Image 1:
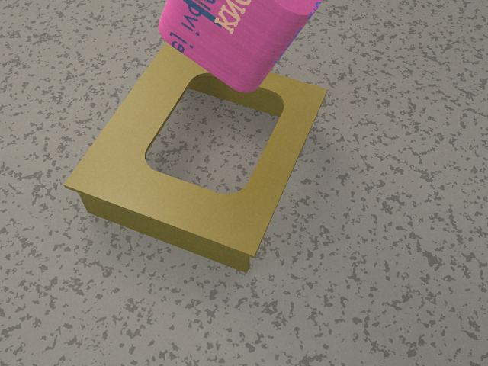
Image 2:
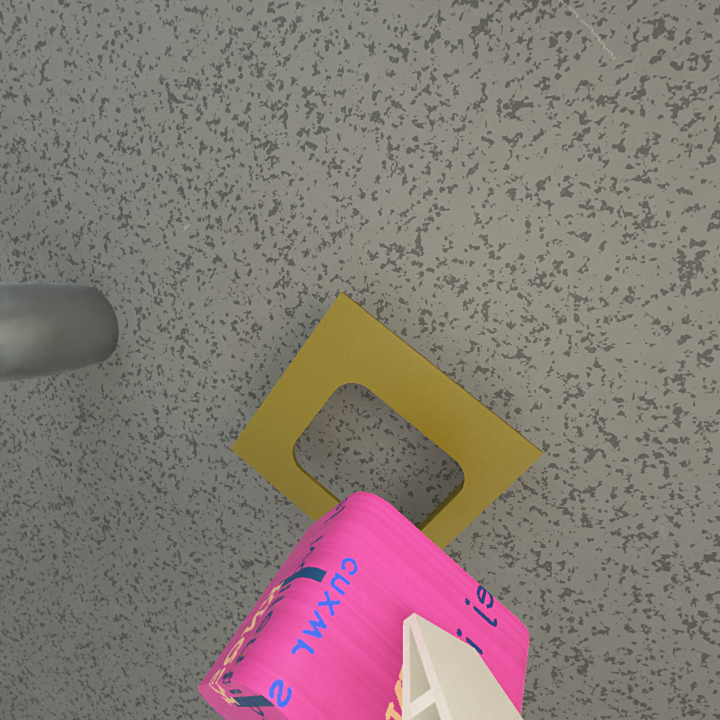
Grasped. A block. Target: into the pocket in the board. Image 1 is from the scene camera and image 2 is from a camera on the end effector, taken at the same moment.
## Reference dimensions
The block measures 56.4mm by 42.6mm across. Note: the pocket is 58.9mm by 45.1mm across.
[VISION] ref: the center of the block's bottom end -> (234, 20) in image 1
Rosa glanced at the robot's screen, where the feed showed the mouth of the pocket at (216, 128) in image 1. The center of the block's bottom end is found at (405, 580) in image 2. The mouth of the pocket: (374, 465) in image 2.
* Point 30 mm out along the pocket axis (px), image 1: (213, 78)
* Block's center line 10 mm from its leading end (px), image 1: (244, 2)
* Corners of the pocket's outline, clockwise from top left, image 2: (348, 372), (475, 476), (398, 553), (284, 456)
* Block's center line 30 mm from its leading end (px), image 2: (354, 705)
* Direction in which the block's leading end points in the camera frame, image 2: [0.45, -0.47, 0.76]
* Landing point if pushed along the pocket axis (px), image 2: (419, 502)
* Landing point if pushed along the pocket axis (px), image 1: (235, 93)
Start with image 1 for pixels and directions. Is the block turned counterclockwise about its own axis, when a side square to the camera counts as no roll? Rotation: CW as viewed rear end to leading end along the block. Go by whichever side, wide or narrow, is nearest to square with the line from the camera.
No
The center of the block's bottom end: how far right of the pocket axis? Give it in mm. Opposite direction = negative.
9
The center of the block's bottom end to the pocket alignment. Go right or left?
Left
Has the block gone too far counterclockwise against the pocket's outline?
No
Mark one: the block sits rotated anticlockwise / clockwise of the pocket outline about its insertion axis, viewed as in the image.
clockwise
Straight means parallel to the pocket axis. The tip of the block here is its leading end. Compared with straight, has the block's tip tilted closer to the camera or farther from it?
Farther from the camera.
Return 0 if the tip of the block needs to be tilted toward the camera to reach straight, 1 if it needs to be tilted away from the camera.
0
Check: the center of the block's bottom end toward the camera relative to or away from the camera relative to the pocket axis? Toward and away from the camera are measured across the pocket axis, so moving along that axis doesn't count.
Away
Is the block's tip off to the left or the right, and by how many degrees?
The left, 21°
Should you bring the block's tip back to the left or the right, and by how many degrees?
The right, 21°
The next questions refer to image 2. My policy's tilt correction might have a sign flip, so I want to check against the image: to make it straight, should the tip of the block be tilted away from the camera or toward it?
The tip should be tilted away from the camera.
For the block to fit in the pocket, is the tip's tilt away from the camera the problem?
No
